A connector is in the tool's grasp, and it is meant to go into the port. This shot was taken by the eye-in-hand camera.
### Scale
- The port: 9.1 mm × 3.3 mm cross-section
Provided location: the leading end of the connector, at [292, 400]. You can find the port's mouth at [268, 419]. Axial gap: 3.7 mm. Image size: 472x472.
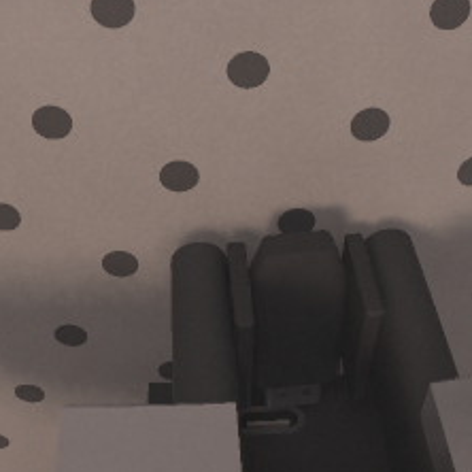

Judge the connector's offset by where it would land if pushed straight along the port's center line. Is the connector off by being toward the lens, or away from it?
Away from the lens, 1 mm.
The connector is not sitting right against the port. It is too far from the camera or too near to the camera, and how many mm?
Too far from the camera, by 1 mm.
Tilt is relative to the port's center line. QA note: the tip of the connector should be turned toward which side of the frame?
Left
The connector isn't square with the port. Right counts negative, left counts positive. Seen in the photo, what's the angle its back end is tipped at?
2°
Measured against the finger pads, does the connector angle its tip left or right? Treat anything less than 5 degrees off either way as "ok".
ok
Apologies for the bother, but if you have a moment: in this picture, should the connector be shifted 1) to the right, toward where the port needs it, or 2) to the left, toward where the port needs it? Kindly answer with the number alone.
2
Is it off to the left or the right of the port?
right
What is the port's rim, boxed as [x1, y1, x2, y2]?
[238, 410, 297, 429]
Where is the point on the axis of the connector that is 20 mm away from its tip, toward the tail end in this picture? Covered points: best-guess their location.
[295, 313]
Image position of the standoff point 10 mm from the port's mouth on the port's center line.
[271, 381]
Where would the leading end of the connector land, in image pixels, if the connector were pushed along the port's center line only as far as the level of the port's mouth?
[290, 414]
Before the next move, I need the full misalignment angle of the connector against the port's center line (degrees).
2
